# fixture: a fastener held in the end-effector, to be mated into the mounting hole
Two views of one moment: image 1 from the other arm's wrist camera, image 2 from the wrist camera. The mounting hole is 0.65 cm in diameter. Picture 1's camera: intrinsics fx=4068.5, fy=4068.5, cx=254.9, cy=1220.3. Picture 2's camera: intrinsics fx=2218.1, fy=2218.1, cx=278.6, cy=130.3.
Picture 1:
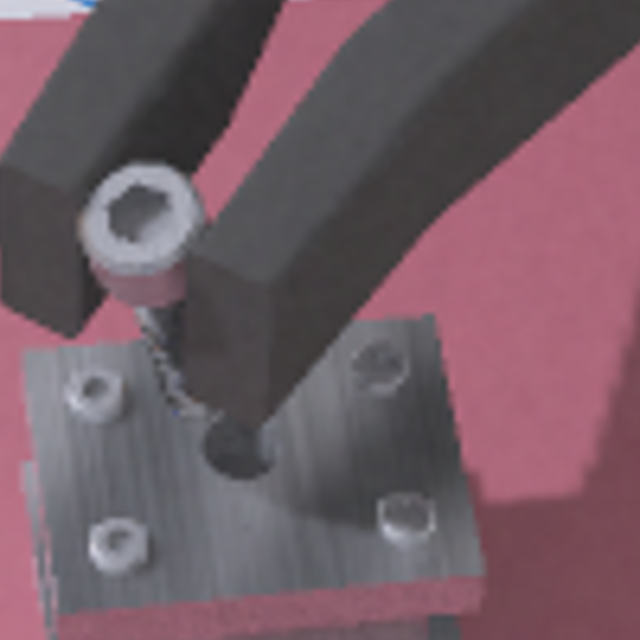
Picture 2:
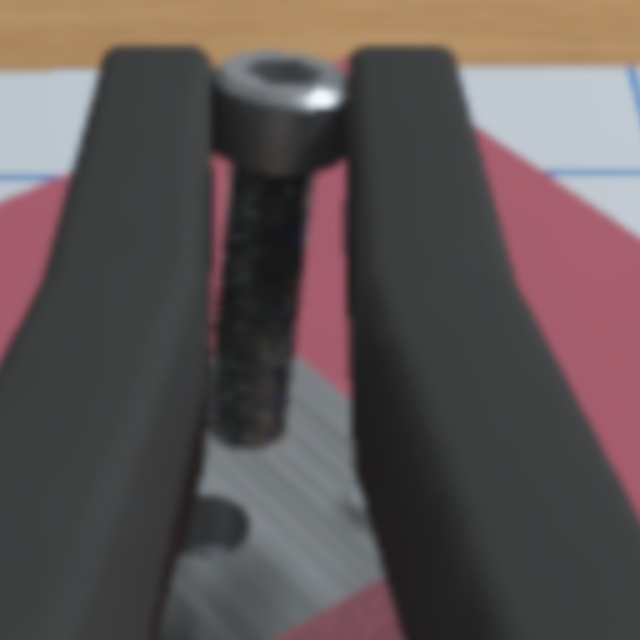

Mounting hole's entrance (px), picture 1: [241, 447]
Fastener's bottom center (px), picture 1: [203, 391]
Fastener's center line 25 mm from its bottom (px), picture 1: [144, 227]
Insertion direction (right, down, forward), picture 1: [-0.04, 0.43, 0.90]
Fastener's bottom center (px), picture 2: [244, 431]
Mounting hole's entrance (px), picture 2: [205, 526]
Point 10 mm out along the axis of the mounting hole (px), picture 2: [202, 420]
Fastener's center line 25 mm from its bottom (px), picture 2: [281, 98]
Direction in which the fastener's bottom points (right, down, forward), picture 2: [-0.10, 0.93, 0.37]
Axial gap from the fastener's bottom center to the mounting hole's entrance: 7.5 mm
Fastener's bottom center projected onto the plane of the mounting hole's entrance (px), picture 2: [245, 508]
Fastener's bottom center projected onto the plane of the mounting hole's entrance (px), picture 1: [200, 447]

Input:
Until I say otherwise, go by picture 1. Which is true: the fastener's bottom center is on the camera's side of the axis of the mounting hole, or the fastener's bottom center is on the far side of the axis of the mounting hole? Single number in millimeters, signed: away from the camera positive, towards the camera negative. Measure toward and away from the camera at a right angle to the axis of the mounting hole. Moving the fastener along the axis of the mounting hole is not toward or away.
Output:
-0.3

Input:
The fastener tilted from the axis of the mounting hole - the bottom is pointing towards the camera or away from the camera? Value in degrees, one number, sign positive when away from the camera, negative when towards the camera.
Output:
9

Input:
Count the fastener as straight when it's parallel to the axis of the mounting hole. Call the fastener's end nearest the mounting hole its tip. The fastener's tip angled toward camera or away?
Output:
away

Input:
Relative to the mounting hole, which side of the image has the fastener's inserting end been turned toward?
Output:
Right

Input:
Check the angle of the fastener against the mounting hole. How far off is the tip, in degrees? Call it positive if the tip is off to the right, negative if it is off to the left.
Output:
+11°

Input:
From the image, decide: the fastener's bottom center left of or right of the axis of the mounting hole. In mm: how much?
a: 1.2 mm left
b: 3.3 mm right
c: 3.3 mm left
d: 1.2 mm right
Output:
c

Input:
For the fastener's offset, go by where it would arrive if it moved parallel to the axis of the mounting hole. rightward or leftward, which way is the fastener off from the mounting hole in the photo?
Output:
leftward

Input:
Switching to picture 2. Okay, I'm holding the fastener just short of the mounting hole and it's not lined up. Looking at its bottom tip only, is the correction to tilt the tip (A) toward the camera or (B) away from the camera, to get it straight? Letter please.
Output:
B

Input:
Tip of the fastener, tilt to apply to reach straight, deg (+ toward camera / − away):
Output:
-13°

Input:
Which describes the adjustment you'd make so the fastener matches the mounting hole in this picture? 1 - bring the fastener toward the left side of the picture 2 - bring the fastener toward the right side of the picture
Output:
1

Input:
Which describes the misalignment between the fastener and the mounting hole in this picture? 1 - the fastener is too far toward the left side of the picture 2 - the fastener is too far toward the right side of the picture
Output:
2
